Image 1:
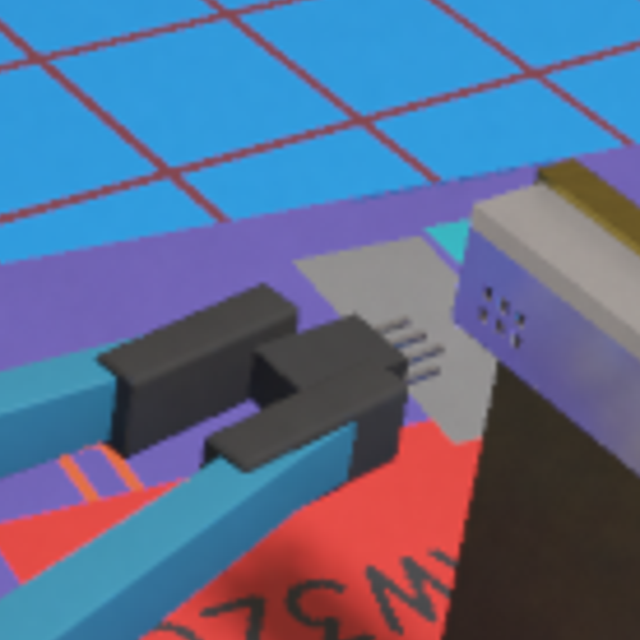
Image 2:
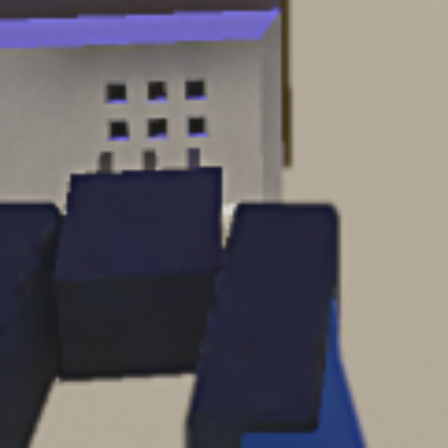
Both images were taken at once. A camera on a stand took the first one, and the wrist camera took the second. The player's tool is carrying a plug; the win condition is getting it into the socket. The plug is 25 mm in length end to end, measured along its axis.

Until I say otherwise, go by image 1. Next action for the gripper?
It's lined up and straight, so push it straight in.
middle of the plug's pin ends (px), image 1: (422, 344)
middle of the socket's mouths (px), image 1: (501, 316)
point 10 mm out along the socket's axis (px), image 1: (445, 336)
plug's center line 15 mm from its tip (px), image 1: (334, 375)
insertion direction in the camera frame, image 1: [0.74, -0.18, 0.65]
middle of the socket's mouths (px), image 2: (157, 110)
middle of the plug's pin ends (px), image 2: (150, 176)
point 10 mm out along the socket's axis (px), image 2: (154, 156)
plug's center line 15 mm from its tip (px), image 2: (145, 262)
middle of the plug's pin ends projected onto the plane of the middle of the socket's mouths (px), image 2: (155, 110)
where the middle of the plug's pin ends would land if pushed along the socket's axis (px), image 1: (502, 317)
